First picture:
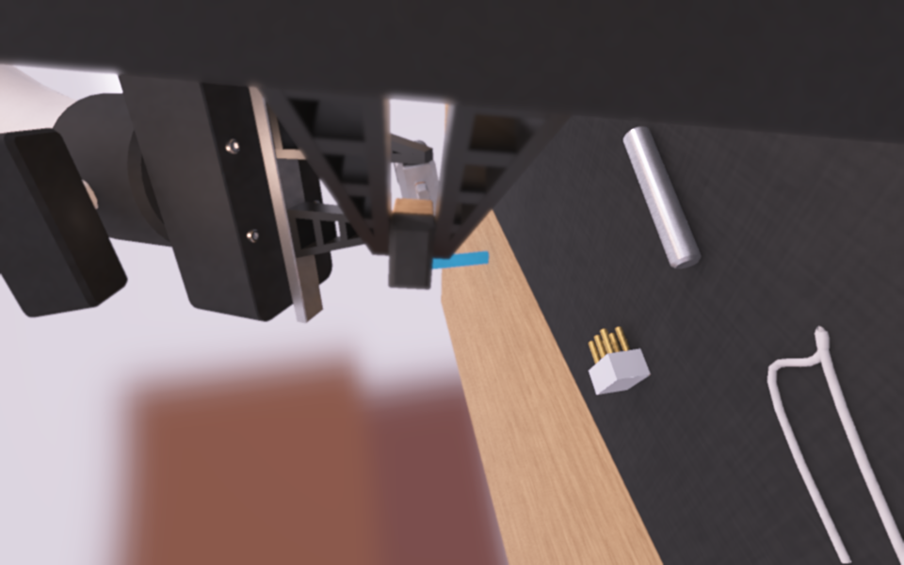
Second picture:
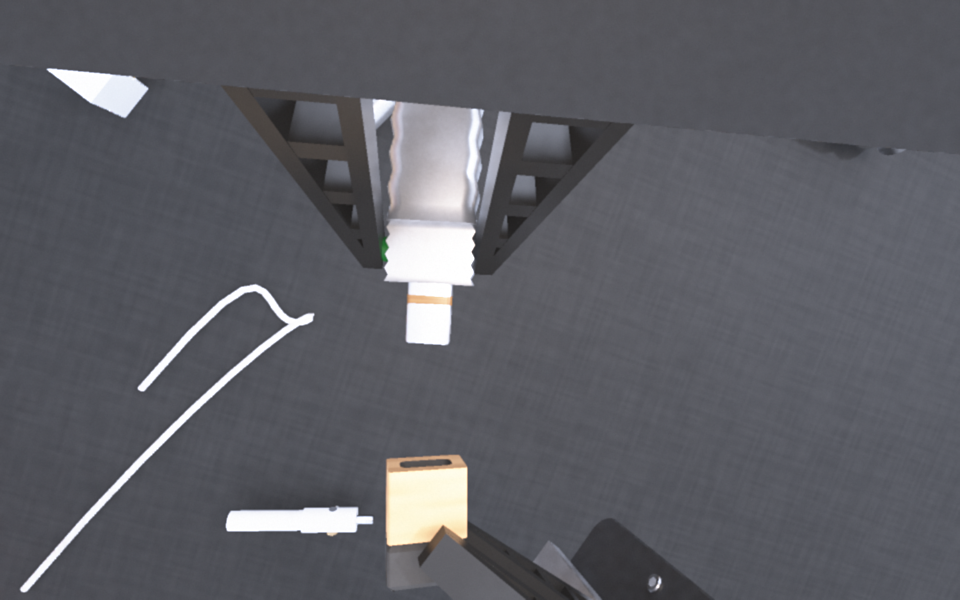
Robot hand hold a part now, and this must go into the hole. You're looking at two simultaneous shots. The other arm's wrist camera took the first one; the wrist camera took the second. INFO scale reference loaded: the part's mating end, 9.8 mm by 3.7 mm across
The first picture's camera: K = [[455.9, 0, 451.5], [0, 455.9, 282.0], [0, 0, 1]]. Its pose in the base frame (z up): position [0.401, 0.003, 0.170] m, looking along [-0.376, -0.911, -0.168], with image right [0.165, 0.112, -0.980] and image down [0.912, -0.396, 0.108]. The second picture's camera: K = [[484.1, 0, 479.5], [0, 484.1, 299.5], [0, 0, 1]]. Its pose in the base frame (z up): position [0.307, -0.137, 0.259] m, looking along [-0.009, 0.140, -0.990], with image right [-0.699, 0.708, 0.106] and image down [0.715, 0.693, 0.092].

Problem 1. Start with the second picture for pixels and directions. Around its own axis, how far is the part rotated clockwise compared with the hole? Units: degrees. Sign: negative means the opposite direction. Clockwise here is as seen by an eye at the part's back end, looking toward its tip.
14
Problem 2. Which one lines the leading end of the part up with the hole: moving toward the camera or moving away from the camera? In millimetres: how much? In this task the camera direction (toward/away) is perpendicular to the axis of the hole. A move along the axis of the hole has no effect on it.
Toward, 3.8 mm
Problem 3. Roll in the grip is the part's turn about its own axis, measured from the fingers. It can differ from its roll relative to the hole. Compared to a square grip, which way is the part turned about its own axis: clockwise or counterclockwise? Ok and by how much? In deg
Clockwise, 8°
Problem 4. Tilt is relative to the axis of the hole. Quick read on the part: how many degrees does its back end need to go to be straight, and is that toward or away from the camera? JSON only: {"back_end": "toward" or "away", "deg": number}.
{"back_end": "away", "deg": 4}
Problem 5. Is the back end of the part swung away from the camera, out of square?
No
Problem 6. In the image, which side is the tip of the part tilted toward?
Left
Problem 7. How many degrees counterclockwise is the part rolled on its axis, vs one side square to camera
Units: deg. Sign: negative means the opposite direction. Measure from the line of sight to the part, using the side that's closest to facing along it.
-7
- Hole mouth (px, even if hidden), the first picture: (412,228)
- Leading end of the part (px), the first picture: (425,204)
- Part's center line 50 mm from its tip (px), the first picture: (415,171)
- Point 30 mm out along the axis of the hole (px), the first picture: (414,202)
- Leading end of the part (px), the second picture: (427,342)
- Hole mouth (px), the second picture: (425,463)
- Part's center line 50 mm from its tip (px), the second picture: (439,117)
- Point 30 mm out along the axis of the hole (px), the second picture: (427,323)
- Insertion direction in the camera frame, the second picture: [0.00, 1.00, -0.04]
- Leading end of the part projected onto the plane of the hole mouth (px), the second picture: (426,458)
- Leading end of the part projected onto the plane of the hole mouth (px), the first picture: (426,226)
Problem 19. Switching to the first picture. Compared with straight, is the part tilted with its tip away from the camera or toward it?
It's tilted with its tip away from the camera.
